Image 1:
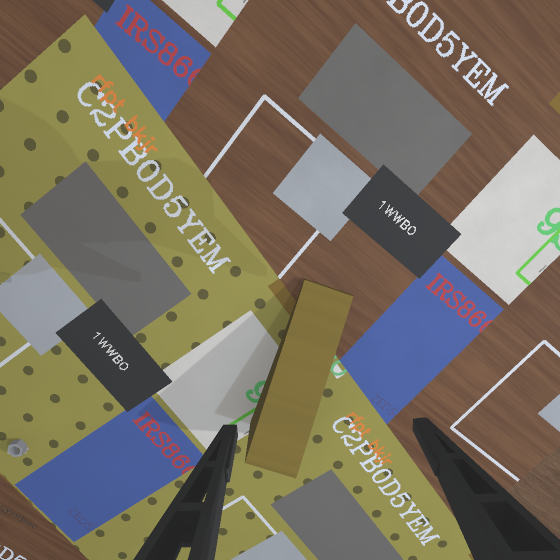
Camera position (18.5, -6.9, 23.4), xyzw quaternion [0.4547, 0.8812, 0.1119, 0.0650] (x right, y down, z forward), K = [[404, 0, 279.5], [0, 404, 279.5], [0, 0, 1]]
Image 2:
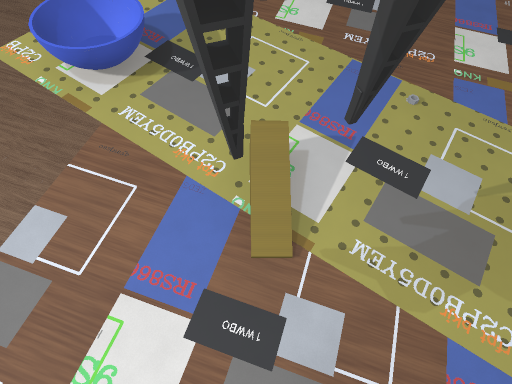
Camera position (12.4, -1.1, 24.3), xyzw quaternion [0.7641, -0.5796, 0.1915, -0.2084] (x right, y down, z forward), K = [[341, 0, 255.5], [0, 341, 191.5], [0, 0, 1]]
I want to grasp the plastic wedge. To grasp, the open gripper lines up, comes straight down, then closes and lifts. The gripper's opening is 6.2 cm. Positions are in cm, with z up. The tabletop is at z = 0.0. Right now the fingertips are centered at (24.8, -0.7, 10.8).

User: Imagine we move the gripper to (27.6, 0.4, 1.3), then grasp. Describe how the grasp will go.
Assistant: It's held firmly, and lifts cleanly.

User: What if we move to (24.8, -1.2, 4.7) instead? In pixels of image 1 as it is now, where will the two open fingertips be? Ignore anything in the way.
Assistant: (242, 348) and (366, 344)

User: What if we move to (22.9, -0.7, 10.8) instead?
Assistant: (268, 391) and (448, 384)
